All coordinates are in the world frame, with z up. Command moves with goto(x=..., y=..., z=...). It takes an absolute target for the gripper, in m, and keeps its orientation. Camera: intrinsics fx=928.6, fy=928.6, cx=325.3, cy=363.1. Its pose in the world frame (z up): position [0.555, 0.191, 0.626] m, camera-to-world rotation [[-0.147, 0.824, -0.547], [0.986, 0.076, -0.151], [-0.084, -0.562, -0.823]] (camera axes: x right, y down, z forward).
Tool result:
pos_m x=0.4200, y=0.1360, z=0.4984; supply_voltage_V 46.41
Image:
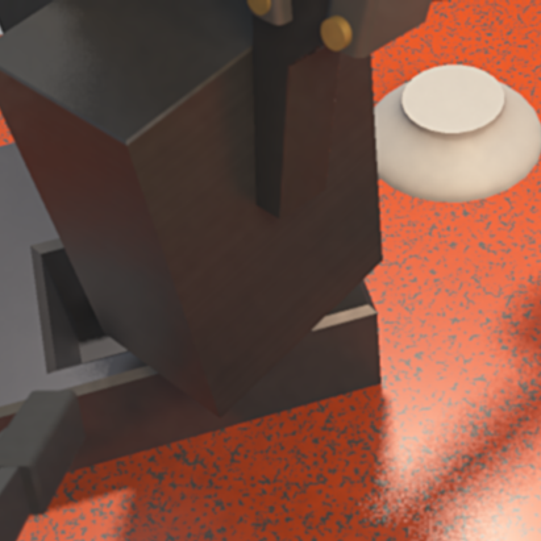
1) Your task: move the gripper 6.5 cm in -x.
goto(x=0.3550, y=0.1360, z=0.4984)

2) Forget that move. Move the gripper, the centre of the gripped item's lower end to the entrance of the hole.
goto(x=0.4087, y=0.1084, z=0.4907)

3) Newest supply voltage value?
46.41 V
